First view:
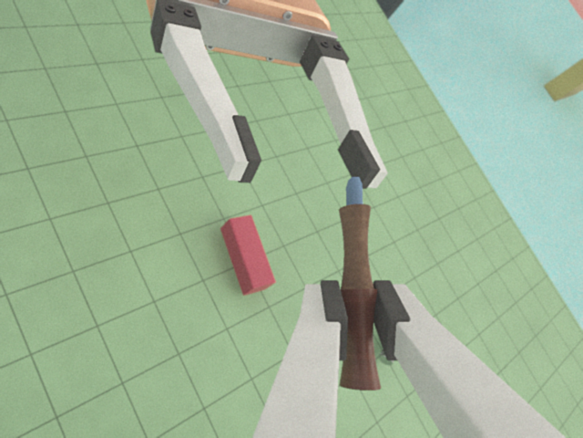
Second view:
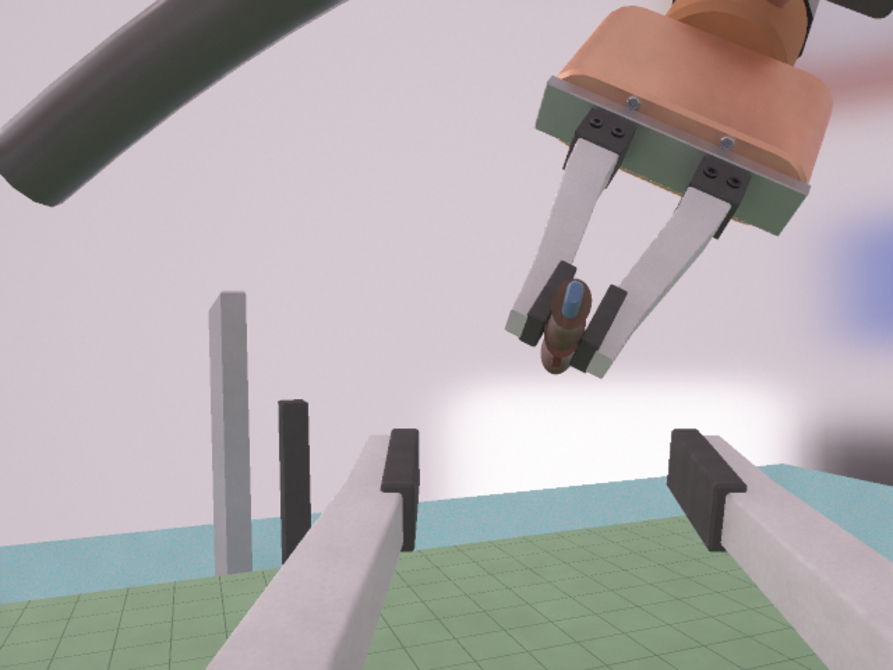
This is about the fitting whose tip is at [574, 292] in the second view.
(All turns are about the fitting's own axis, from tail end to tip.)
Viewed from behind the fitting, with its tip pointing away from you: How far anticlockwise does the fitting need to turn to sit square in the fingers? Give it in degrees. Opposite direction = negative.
+13
